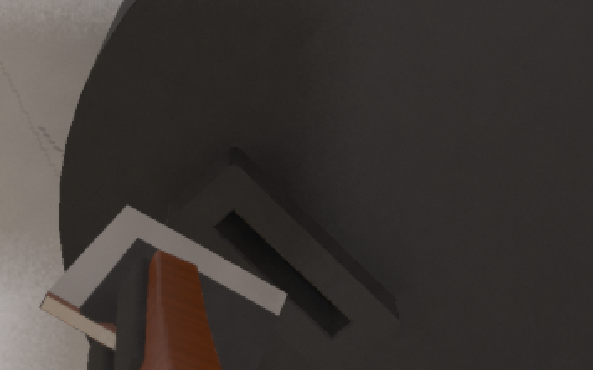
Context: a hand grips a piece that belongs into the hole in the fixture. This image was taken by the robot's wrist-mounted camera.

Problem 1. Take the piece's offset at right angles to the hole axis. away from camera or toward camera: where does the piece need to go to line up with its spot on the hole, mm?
away from camera, 13.1 mm
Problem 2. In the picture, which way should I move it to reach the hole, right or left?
right
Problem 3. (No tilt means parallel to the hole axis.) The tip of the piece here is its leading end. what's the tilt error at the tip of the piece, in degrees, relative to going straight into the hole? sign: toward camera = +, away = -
-6.0°
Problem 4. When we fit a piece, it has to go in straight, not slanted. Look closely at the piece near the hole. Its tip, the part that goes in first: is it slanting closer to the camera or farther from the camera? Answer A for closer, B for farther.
B
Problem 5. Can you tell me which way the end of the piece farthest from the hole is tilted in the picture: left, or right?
Left
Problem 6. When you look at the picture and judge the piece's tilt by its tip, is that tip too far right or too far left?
The tip is too far right.
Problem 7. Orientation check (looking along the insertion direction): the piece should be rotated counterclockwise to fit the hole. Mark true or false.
False
